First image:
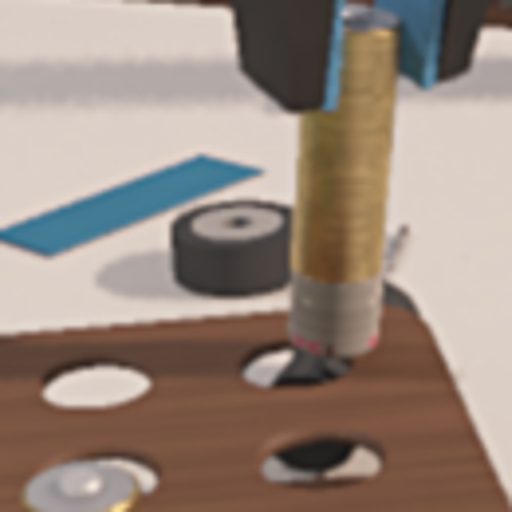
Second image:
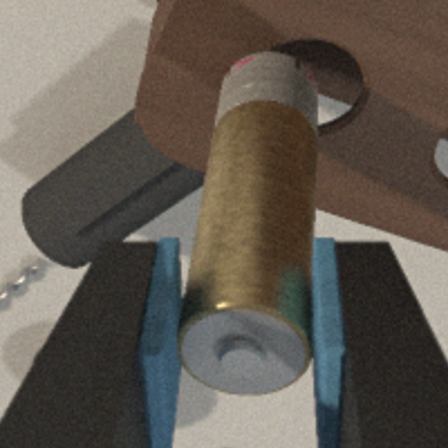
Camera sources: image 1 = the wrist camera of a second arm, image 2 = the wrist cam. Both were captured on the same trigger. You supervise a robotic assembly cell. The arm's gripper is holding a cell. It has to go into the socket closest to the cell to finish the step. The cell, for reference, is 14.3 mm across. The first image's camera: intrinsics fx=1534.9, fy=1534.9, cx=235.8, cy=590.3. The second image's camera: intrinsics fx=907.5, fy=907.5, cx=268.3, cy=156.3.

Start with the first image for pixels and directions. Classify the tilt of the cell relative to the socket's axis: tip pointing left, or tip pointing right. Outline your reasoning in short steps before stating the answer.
Tip at (332, 339)
50 mm back along its center line: (353, 18)
If it were straight, that would be at (323, 15)
The difference has a component of 29.2 px right
At about 7.04 px/mm, that's 29.2 / 7.04 = 4.1 mm
Its rear end leans asin(4.1 / 50) = 5° that way, so its tip points left
Final answer: Left

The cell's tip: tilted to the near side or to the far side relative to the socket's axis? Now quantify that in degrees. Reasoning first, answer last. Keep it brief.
If it were straight, the cell would be seen about 66° from end-on
It's seen about 64° from end-on
Its rear end leans 66 - 64 = 2° to the near side, so its tip points to the far side
Final answer: 2 deg to the far side

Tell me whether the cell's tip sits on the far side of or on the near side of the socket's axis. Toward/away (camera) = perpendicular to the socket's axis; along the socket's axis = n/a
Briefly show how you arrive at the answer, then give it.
The first image: tip at (332, 339), socket at (296, 362)
The second image: tip at (269, 92), socket at (307, 89)
Let g be the gap along the axis, d the offset away from the first image's camera, and s the offset to the right in the first image
s ≈ 5.9 mm
In the first image it looks 3.4 mm out along the axis: 0.91 g + 0.42 d - 0.01 s = 3.4
In the second image it looks -5.6 mm across the axis (right is positive): -0.56 d - 0.83 s = -5.6
Solving: g = 3.2 mm, d = 1.3 mm
Final answer: Far side
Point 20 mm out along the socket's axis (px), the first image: (291, 243)
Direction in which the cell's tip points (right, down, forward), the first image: [-0.02, 0.82, 0.58]
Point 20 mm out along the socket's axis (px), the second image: (312, 178)
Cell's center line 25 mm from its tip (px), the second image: (258, 200)
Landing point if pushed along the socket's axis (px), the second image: (269, 79)
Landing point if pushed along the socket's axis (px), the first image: (332, 357)

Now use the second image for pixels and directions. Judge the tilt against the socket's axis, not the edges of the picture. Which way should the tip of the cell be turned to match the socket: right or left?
Left

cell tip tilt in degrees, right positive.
3
